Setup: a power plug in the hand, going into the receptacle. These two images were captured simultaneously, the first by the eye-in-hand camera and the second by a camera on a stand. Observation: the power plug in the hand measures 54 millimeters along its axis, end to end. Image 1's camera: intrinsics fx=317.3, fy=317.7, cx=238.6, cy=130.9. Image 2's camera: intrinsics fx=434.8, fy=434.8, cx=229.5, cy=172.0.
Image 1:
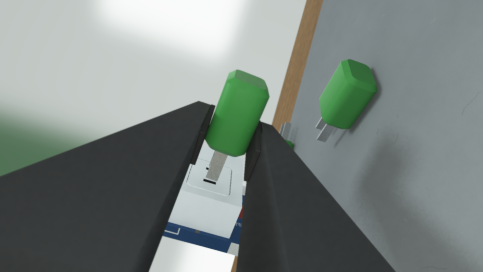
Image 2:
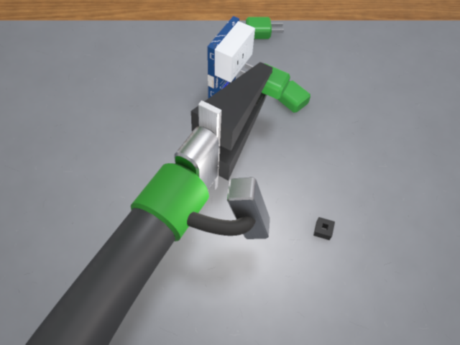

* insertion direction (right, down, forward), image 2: [-0.87, -0.44, 0.23]
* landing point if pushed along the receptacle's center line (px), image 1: [207, 187]

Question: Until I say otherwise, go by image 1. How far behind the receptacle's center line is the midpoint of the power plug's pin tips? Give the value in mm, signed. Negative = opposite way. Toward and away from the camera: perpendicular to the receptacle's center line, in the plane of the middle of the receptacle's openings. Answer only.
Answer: -12.0
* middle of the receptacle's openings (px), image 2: [240, 59]

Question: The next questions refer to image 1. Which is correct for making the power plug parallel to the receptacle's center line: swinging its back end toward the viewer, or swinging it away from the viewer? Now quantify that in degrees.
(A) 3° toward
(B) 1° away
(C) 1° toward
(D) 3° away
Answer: A
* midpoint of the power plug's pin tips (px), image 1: [212, 173]
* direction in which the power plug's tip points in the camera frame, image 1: [-0.36, 0.87, 0.34]
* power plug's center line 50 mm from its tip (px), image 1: [247, 86]
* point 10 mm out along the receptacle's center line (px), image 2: [247, 62]
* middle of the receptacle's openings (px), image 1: [210, 175]
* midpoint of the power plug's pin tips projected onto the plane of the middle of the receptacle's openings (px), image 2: [235, 65]
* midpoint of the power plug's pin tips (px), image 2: [242, 68]

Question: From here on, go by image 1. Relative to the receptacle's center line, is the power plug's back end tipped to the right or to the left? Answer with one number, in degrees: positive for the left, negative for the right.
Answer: -2

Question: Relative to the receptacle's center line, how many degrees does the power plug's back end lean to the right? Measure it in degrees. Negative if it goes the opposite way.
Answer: 2
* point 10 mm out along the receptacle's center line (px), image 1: [215, 161]
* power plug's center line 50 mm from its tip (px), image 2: [282, 86]
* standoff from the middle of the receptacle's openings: 9.2 mm

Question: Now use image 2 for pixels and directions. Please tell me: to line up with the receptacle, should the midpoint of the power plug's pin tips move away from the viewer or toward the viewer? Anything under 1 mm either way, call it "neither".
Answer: away
